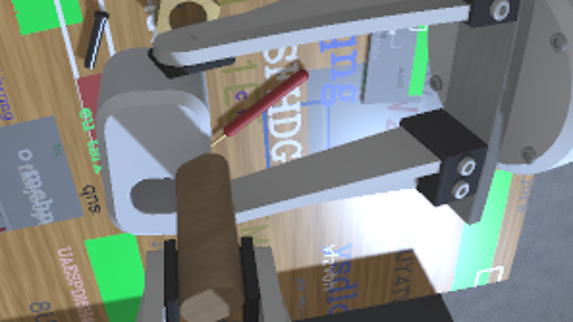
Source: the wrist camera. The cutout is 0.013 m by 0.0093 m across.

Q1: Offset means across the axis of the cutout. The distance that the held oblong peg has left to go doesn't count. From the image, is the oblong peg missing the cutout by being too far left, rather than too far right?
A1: No
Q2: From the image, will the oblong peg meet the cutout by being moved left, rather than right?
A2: Yes
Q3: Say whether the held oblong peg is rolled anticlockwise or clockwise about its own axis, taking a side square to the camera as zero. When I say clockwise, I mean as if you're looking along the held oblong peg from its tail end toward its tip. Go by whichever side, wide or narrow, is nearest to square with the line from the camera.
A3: anticlockwise
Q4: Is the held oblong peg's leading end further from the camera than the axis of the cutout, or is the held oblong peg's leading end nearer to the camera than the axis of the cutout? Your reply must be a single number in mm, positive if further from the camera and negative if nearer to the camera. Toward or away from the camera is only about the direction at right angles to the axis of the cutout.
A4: -6.2
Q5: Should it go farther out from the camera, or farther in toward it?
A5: Farther out from the camera, 6.2 mm.
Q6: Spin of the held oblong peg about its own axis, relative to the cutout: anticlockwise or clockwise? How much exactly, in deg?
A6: anticlockwise, 28°
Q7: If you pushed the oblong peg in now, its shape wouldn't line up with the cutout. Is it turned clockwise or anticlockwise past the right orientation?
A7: It's turned anticlockwise past it.
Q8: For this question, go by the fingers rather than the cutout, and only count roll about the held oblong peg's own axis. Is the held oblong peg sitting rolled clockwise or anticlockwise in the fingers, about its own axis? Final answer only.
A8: anticlockwise
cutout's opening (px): (160, 196)
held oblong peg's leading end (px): (202, 171)
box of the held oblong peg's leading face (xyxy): [175, 152, 229, 190]
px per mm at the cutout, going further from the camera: 3.8
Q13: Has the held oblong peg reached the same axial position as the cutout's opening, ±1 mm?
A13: yes
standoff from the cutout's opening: 0.2 mm
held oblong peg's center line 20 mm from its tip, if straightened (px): (207, 236)
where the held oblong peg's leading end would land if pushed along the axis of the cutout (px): (202, 171)
